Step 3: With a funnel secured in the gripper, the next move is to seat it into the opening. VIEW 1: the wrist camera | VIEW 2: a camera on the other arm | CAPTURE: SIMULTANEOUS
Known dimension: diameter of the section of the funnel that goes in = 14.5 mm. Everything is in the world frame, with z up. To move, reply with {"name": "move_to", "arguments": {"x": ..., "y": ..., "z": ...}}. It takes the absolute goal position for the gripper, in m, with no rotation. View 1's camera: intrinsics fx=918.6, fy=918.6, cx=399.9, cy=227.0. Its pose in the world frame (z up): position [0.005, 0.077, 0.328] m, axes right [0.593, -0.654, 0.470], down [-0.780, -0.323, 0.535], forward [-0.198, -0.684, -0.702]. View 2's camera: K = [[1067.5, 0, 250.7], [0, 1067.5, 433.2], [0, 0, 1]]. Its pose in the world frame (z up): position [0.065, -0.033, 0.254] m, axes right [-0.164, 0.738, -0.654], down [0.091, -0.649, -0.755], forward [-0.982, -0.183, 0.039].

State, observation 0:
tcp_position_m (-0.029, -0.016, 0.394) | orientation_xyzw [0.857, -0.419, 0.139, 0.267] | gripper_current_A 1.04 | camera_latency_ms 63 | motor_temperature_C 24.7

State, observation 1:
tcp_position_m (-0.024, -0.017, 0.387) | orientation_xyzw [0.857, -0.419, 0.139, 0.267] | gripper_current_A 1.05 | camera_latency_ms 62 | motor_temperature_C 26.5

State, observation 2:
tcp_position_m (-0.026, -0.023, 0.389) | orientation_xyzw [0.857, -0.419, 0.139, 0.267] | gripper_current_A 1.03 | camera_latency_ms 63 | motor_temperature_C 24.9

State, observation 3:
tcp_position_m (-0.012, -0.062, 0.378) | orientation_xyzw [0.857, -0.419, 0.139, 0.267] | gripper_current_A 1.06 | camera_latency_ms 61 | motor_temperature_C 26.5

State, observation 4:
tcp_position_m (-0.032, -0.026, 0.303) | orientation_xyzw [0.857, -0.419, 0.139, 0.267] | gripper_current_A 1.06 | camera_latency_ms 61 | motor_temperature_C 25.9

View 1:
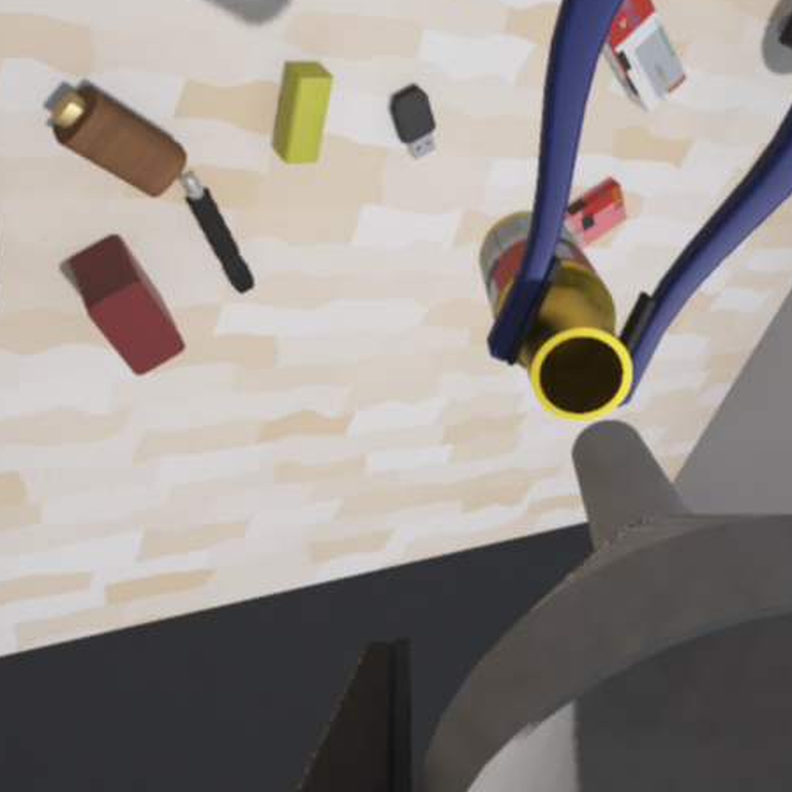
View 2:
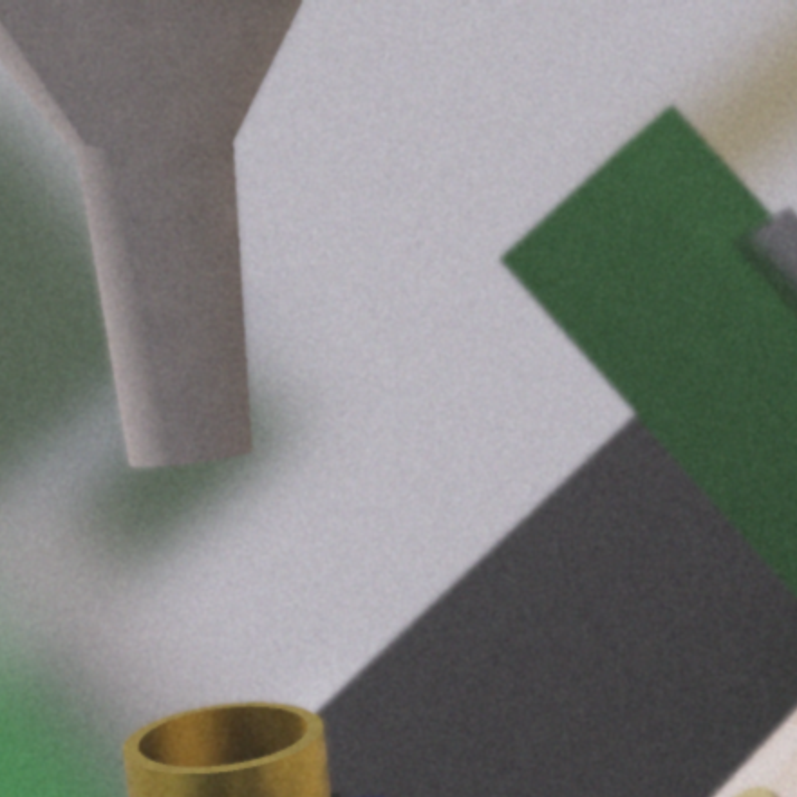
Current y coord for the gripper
-0.026 m
